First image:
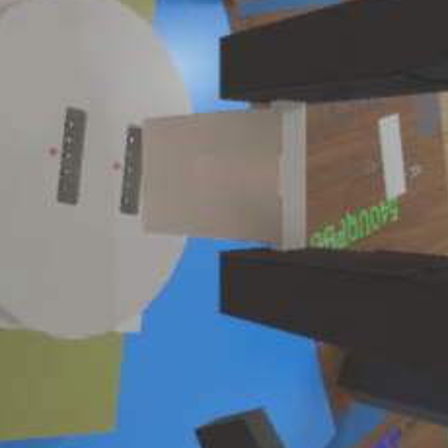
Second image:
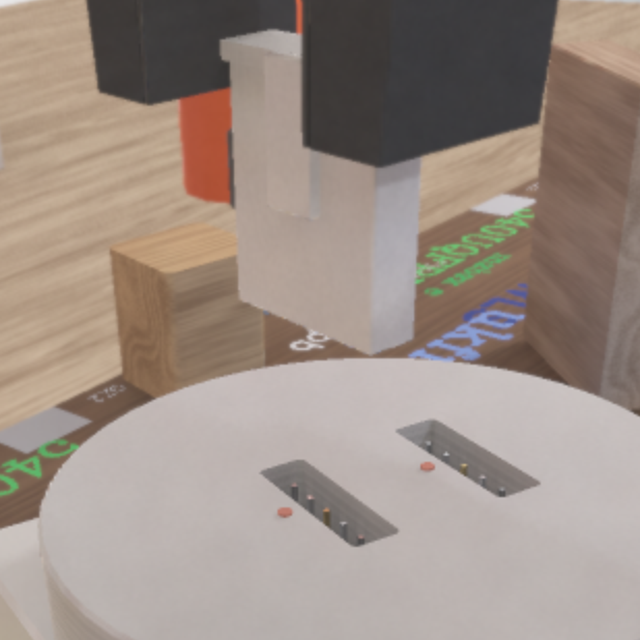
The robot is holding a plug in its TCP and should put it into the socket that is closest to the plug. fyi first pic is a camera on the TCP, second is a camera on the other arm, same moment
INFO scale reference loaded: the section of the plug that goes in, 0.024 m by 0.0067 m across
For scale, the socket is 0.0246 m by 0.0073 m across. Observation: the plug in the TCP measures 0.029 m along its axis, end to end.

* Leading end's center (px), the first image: (152, 175)
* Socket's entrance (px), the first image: (72, 156)
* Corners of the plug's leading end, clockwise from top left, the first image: (141, 118), (162, 119), (162, 231), (141, 232)
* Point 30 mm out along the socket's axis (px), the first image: (175, 151)
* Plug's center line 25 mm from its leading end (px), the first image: (270, 175)
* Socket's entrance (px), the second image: (326, 500)
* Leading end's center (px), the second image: (321, 319)
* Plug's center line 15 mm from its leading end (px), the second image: (322, 187)
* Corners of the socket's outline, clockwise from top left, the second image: (257, 471), (301, 458), (402, 531), (354, 548)
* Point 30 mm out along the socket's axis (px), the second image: (326, 282)
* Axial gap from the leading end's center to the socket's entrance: 28.2 mm
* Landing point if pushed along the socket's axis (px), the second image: (322, 527)
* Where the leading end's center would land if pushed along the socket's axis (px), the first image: (57, 175)
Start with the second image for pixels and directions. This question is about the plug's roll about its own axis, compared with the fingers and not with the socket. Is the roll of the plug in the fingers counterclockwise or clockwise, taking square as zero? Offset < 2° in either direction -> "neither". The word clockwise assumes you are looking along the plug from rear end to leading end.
neither
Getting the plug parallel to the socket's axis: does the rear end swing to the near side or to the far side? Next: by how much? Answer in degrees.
Far side, 0.3°
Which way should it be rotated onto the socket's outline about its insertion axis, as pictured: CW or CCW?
CW
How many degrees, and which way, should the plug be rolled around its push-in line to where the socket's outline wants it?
8.4° clockwise.
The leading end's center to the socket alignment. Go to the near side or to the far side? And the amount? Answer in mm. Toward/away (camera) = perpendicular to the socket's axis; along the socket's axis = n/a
Far side, 7.2 mm
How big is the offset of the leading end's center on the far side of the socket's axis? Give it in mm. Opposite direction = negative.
-7.2
